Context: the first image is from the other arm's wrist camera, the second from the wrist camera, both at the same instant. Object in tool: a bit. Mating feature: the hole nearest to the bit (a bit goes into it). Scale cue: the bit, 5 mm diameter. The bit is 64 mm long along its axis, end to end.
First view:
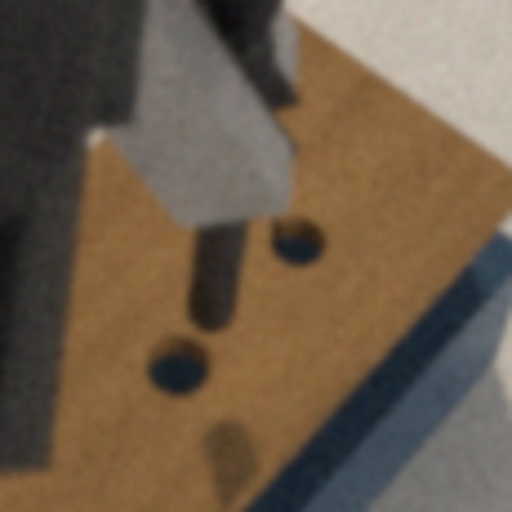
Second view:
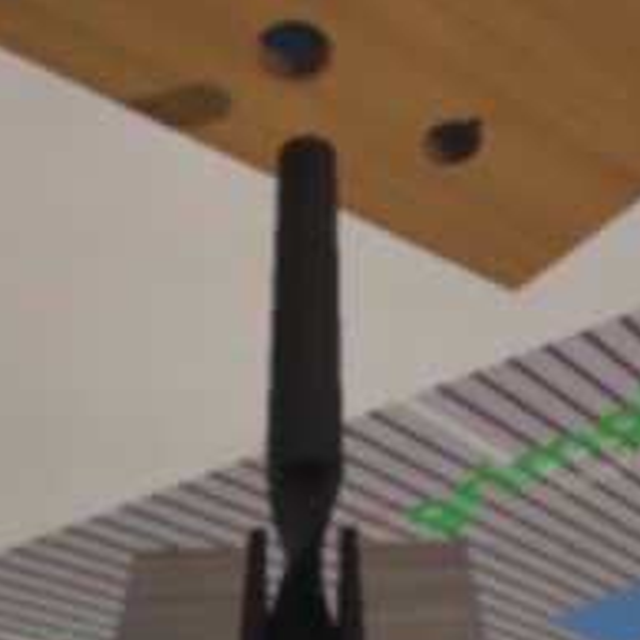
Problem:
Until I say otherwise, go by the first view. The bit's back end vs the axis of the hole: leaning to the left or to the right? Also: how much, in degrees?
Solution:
Right, 1 degree
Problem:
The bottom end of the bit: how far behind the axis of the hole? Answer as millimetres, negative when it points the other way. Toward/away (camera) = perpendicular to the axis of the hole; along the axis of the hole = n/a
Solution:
+1
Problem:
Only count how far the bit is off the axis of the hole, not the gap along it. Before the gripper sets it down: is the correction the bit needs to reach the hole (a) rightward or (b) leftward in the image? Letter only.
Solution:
b
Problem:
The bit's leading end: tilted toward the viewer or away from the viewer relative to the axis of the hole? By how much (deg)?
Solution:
Away, 3 degrees
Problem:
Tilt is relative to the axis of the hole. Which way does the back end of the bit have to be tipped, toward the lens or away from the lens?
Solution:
Away from the lens
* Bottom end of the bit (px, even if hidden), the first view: (210, 312)
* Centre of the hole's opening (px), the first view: (177, 364)
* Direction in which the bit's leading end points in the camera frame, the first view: [-0.06, 0.59, 0.81]
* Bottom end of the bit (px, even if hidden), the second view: (307, 152)
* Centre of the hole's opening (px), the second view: (292, 53)
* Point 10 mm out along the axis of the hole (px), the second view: (296, 129)
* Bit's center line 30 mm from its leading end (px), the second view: (304, 501)
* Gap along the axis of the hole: 10 mm
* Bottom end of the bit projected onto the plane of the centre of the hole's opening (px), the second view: (302, 77)
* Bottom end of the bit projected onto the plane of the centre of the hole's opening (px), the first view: (205, 359)
